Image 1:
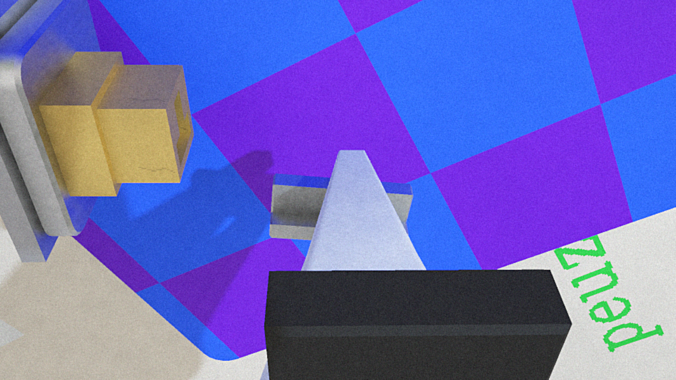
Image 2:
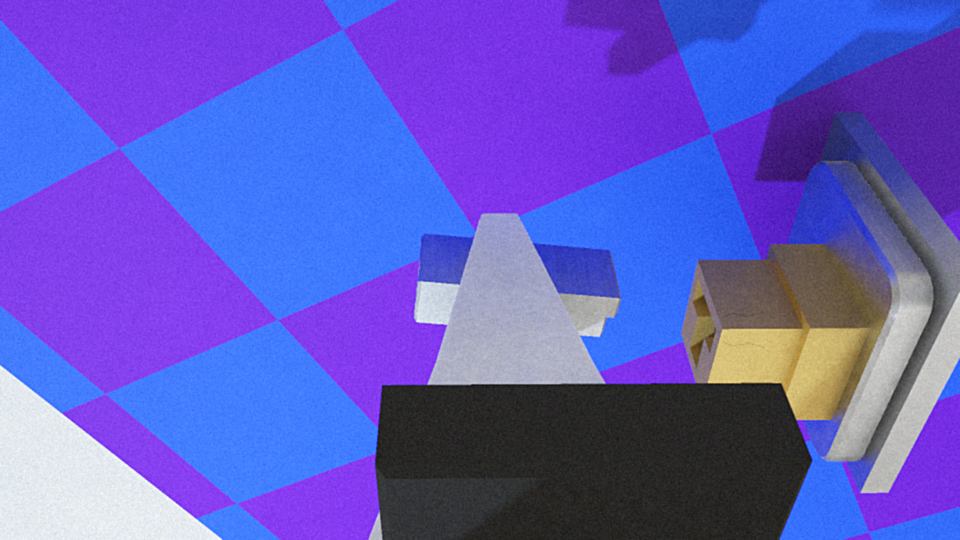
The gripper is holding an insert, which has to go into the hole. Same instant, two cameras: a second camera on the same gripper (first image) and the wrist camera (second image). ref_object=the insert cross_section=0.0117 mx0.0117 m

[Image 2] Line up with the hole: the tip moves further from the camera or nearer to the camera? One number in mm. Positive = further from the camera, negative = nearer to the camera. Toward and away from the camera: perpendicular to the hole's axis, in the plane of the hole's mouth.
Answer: +15.8

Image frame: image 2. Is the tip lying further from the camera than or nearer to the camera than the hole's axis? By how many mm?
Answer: 15.8 mm nearer

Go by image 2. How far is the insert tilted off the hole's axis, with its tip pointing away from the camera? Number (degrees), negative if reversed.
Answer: +3.8
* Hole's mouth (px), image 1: (181, 123)
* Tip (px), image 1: (271, 199)
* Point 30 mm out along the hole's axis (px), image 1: (322, 123)
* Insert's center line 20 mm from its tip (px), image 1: (362, 206)
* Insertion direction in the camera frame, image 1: [-1.00, 0.00, -0.03]
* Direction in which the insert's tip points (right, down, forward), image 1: [-0.99, -0.08, -0.10]
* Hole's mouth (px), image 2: (699, 331)
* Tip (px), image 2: (608, 301)
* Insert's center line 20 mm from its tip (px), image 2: (483, 291)
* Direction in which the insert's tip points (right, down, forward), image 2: [0.99, 0.09, 0.09]
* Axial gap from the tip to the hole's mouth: 19.0 mm
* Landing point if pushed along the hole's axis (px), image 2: (727, 301)
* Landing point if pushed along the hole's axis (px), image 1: (184, 199)
